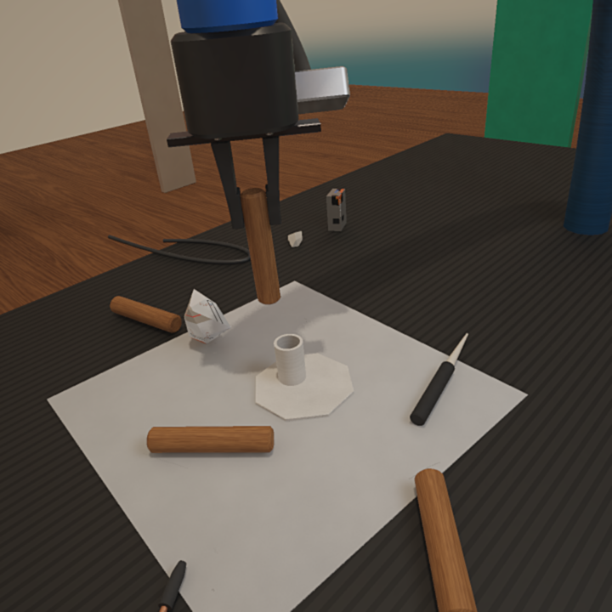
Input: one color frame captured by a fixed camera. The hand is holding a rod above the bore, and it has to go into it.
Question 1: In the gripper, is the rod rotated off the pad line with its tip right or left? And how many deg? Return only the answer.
1° right
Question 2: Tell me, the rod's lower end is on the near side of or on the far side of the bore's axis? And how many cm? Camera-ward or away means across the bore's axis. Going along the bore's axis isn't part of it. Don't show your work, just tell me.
1.58 cm to the far side
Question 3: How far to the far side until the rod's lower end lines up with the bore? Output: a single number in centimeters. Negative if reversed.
-1.58
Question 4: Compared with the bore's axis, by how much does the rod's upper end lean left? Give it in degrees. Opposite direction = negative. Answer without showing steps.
1
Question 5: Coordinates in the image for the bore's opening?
(288,342)
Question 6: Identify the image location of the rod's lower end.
(269,300)
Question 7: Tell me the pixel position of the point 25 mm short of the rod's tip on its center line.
(265,273)
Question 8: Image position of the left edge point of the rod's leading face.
(260,301)
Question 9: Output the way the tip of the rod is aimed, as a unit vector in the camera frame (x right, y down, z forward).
[0.10, 0.85, 0.51]
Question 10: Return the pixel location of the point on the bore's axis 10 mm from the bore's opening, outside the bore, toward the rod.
(287,332)
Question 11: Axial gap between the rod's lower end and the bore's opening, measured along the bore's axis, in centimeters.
3.33 cm
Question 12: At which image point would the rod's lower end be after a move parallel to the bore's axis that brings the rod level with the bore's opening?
(274,333)
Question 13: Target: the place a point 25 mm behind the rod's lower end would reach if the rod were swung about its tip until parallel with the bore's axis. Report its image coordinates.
(266,273)
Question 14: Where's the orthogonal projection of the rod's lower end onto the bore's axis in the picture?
(284,308)
